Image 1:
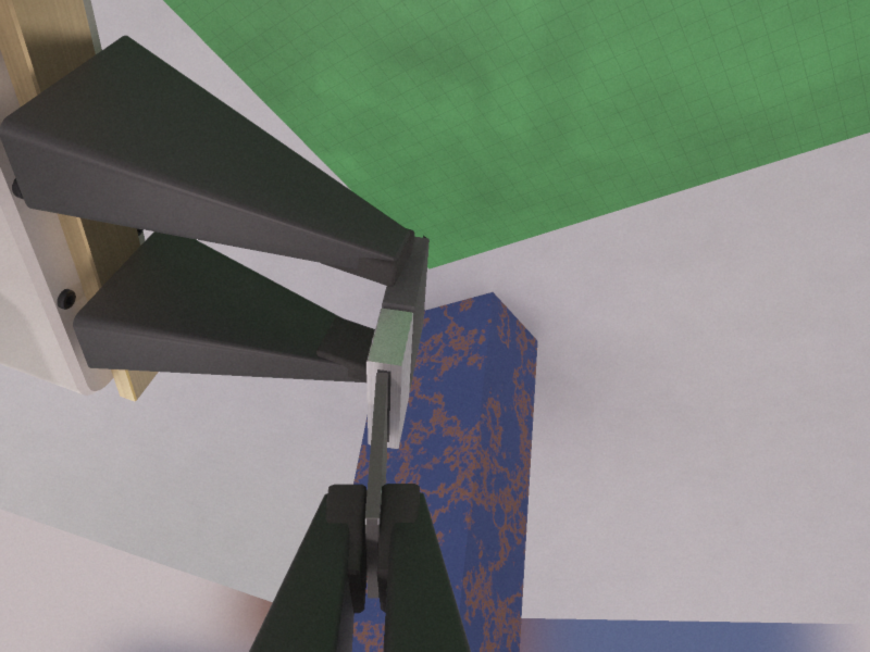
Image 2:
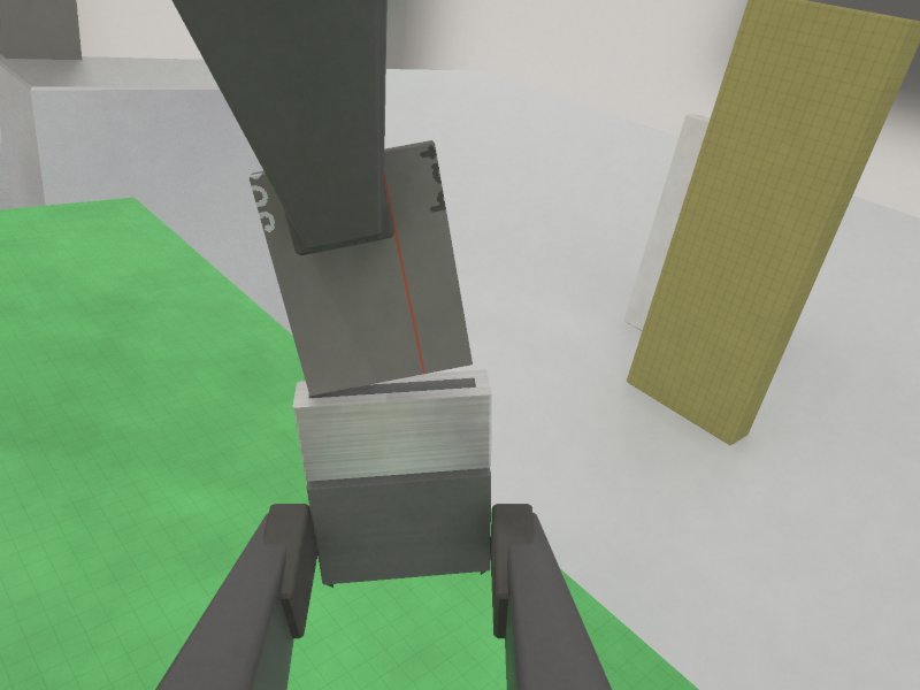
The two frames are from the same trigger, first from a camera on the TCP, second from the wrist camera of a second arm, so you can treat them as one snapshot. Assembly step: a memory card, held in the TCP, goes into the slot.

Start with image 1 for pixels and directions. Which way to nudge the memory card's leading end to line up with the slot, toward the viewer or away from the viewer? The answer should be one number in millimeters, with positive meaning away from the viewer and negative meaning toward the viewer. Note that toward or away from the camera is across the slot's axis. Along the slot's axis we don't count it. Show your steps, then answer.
Image 1: leading end at x=382, y=415, slot at x=383, y=408
Image 2: leading end at x=391, y=377, slot at x=393, y=387
Let g be the gap along the axis, d the offset away from image 1's camera, and s the offset to the right in image 1
s ≈ 0.0 mm
In image 1 it looks 1.4 mm out along the axis: 0.82 g + 0.57 d = 1.4
In image 2 it looks -0.1 mm across the axis (right is positive): 0.99 d + 0.15 s = -0.1
Solving: g = 1.8 mm, d = -0.1 mm
So: 0.1
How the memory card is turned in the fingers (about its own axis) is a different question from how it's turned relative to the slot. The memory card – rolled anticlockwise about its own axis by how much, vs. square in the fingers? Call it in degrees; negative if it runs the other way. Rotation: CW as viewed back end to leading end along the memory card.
-3
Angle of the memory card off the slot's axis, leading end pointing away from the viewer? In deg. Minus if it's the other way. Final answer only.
9
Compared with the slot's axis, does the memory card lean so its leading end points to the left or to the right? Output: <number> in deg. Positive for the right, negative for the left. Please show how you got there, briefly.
Leading end at x=382, y=415
30 mm back along its center line: x=373, y=550
If it were straight, that would be at x=349, y=560
The difference has a component of 21.2 px to the right
At about 5.99 px/mm, that's 21.2 / 5.99 = 3.5 mm
Its back end leans asin(3.5 / 30) = 7° that way, so its leading end points to the left
So: -7
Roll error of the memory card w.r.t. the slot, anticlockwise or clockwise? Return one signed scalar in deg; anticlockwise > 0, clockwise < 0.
1
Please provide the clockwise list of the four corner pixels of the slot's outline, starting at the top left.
x=377, y=369, x=391, y=371, x=389, y=442, x=377, y=440
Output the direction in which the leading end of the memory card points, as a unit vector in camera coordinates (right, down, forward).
[-0.01, -0.64, 0.76]
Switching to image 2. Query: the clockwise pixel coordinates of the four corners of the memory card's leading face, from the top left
x=311, y=390, x=471, y=359, x=473, y=365, x=309, y=396
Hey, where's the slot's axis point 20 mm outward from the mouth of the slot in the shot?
x=383, y=263
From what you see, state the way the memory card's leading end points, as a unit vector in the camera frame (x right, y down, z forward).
[0.16, 0.90, 0.40]
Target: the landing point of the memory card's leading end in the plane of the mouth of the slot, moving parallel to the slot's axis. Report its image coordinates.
x=392, y=388
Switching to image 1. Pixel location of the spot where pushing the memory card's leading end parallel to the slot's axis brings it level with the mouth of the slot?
x=383, y=408
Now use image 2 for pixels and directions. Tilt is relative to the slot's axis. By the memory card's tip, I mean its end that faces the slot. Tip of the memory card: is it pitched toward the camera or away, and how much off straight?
Toward, 8°
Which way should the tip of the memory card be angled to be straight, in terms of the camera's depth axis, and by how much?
Away from the camera, 8°
